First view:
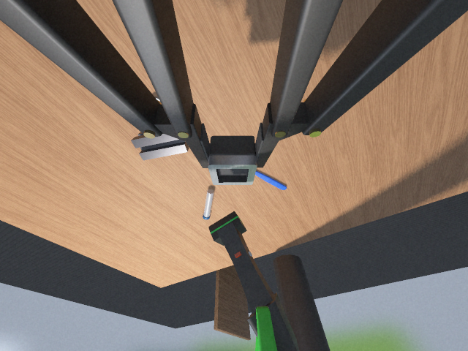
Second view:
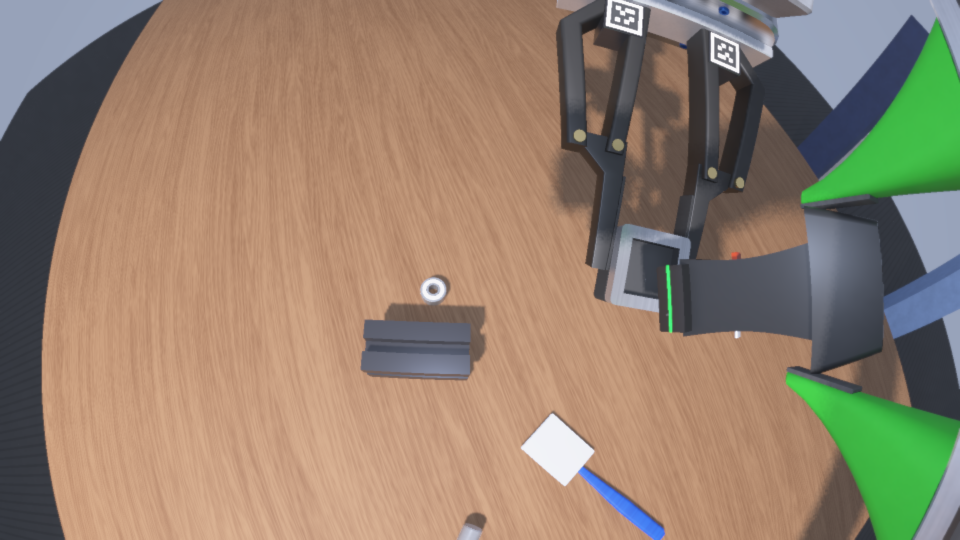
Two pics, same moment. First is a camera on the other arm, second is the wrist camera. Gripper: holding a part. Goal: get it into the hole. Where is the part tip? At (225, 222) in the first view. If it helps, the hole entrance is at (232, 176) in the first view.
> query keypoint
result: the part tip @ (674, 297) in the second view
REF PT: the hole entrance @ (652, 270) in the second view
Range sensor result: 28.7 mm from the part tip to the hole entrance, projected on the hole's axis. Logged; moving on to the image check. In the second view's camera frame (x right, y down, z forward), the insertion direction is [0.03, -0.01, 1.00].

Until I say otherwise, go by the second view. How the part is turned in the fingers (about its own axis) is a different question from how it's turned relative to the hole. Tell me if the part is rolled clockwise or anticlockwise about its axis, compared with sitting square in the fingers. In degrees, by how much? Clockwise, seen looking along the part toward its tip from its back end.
Anticlockwise, 4°

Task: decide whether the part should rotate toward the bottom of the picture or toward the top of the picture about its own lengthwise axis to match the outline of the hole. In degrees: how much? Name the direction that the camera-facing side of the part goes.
Up, 12°

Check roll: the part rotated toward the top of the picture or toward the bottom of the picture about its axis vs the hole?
Down

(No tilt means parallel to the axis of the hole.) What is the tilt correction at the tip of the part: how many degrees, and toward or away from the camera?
28° away from the camera

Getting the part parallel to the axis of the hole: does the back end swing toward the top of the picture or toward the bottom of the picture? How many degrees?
Down, 8°

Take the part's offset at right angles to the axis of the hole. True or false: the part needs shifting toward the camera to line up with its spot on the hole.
False

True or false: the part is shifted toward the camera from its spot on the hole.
True

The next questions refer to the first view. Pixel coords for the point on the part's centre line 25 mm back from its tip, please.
(245, 262)

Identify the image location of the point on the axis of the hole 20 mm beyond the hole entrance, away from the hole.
(232, 205)

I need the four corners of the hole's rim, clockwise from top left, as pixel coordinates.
(215, 168), (249, 168), (246, 182), (218, 182)

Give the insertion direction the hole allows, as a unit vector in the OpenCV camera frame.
[0.01, -0.87, 0.49]

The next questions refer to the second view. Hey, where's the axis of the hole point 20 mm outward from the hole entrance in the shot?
(678, 271)

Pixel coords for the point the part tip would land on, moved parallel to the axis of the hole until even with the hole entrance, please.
(638, 290)

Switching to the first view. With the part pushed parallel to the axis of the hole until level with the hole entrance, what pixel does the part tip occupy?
(226, 181)
